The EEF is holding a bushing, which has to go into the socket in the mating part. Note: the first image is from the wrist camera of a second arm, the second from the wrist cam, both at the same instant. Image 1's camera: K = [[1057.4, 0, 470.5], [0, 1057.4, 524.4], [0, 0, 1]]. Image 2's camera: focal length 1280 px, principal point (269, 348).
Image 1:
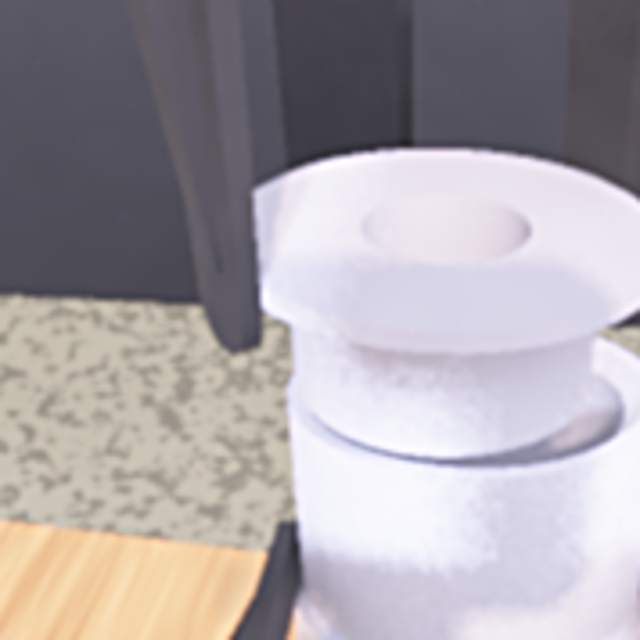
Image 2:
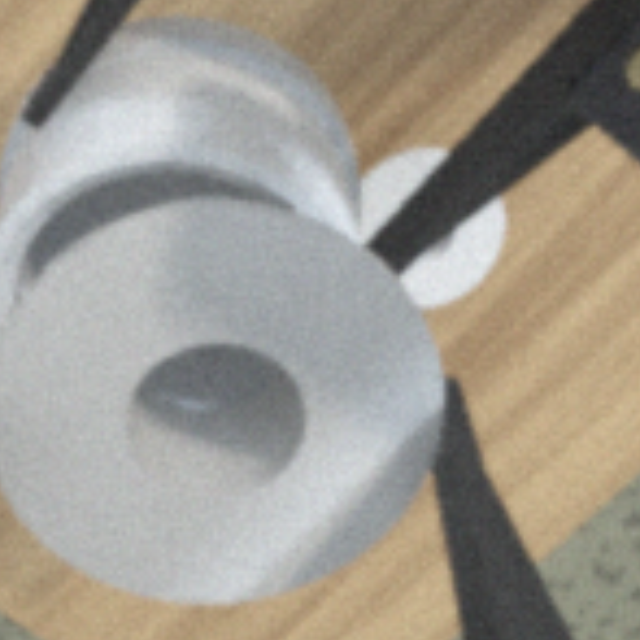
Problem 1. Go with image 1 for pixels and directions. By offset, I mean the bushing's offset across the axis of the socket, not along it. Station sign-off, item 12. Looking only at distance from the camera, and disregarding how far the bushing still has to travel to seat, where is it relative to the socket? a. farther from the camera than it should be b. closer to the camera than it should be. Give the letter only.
b
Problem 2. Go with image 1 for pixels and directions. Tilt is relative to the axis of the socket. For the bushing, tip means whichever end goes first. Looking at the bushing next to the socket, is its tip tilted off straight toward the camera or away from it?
Its tip is tilted off away from the camera.
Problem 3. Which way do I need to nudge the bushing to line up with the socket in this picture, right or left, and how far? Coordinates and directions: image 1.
Right, 3.5 mm
